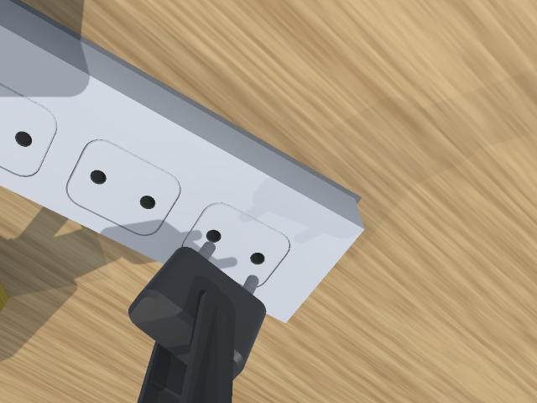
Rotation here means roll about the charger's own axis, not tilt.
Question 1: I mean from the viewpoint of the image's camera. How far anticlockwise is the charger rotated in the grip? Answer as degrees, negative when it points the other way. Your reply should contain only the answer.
5
